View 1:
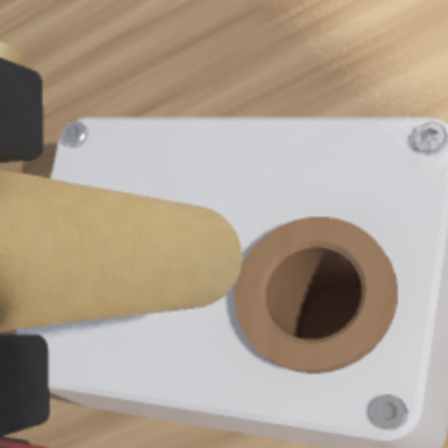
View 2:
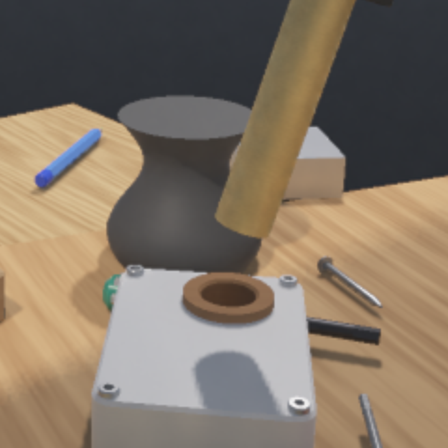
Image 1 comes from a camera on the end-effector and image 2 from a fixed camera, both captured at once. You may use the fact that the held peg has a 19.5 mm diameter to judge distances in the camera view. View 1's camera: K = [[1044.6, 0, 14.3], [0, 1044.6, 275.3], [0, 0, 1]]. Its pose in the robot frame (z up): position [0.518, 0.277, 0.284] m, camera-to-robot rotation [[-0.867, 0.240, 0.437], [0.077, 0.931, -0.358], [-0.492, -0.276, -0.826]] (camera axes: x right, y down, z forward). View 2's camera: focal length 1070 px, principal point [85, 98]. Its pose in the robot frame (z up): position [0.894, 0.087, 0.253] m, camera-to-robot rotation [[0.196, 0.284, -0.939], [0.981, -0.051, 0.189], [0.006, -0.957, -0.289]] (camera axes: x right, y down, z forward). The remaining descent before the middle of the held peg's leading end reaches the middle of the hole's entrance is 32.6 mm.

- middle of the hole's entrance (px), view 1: [311, 291]
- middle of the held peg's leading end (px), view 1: [191, 256]
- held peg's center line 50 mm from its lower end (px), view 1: [87, 253]
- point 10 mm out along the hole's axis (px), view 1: [298, 278]
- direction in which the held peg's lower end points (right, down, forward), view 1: [0.45, -0.01, 0.89]
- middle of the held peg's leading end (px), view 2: [242, 224]
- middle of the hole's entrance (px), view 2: [228, 292]
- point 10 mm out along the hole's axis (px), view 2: [229, 267]
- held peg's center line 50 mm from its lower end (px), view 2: [291, 88]
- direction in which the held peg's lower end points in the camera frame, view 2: [-0.29, 0.93, 0.23]
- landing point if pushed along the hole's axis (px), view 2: [237, 311]
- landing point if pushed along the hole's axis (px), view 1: [244, 301]
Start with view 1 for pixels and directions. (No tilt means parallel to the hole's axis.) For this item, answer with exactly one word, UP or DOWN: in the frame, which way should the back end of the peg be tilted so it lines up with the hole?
UP
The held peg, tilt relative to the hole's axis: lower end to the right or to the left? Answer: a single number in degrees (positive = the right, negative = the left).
-1.3
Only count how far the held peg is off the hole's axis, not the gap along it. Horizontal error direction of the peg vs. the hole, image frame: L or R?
L
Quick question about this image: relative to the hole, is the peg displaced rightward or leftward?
It's displaced leftward.
